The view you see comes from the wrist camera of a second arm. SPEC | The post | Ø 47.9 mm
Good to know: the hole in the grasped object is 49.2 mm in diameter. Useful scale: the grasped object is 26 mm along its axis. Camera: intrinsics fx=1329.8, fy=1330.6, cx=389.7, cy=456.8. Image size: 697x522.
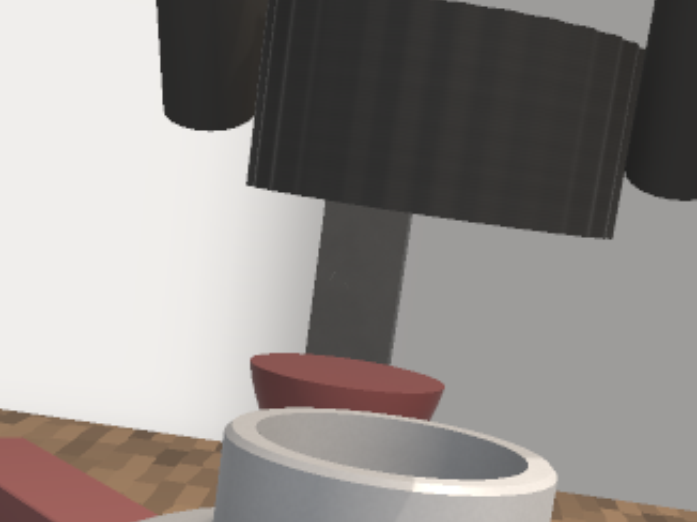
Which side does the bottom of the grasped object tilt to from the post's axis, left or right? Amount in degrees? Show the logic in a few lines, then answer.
Bottom at (429, 211)
20 mm back along its center line: (450, 68)
If it were straight, that would be at (450, 68)
The difference has a component of 0.1 px left
At about 7.12 px/mm, that's 0.1 / 7.12 = 0.0 mm
Its top leans asin(0.0 / 20) = 0° that way
Answer: 0°
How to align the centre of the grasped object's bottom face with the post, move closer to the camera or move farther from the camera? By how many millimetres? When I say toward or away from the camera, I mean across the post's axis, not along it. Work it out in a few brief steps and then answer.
Bottom at (429, 211), post at (392, 443)
Gap along the axis ≈ 32.8 mm
Pushed straight on, it lands at (396, 433)
Its miss has a component of 10.6 px farther from the camera
Scale that way ≈ 1.32 px/mm
Offset = 10.6 / 1.32 = 8.0 mm
Answer: closer, 8.0 mm
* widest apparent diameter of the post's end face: 322 px
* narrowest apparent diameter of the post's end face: 64 px
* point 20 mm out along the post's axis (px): (413, 304)
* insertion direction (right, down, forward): [-0.14, 0.97, 0.21]
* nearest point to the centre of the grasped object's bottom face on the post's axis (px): (426, 212)
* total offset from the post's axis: 8.1 mm
